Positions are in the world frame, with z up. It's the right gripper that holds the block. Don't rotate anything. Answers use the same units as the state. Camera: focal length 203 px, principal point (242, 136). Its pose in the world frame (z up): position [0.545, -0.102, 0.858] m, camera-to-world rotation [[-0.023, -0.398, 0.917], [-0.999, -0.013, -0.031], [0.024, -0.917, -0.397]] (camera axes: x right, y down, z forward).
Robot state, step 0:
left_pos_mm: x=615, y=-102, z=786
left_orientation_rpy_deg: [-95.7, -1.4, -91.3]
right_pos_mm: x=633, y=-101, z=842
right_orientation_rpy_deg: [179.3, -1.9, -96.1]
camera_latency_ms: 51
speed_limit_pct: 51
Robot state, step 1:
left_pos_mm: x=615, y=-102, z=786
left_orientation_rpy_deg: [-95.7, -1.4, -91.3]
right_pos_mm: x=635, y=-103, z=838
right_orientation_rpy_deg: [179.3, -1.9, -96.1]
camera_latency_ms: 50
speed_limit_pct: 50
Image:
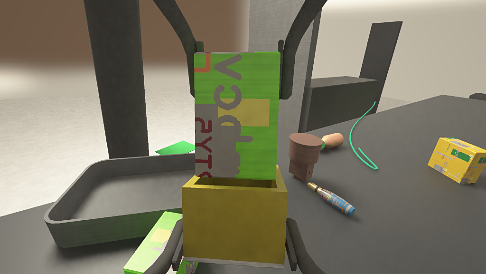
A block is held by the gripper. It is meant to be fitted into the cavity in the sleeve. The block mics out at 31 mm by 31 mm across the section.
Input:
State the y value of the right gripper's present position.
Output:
-103 mm
